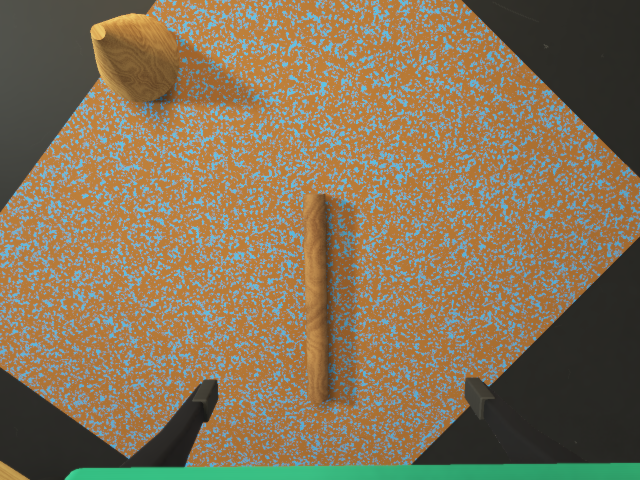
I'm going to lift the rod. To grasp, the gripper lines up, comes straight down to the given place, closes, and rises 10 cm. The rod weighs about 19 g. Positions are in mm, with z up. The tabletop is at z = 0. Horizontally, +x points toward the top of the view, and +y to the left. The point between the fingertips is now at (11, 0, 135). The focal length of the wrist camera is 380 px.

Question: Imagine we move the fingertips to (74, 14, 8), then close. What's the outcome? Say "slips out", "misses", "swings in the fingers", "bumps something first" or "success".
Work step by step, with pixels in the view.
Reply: Open fingertips: (240, 211) and (383, 210)
Their height above the table: 8 mm
Way in: clear.
The fingers overlap it by 8 mm from their tips.
Width at the pads: 15 mm
Once gripped, the pads press on it about 5° from head-on.
Weight: about 19 g
Center of mass: (316, 300), 66 mm horizontally from the middle of where it's gripped
The pads can hold that.
Answer: success

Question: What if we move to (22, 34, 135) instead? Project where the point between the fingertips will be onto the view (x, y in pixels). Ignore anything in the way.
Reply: (258, 364)

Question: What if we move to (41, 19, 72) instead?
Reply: (301, 278)

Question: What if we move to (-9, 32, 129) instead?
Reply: (267, 424)

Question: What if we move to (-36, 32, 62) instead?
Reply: (281, 394)

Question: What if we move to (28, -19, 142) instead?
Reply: (391, 357)

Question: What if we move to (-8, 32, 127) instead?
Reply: (268, 418)

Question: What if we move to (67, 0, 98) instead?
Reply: (337, 239)

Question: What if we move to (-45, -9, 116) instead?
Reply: (357, 472)
